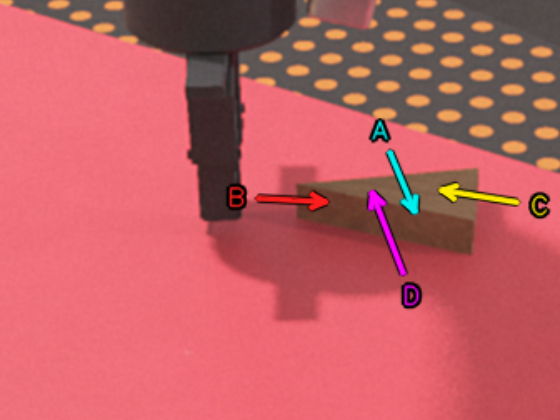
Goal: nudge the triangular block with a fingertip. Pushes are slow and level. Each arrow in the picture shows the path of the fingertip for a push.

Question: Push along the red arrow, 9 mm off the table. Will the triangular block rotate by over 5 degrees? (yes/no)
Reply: no
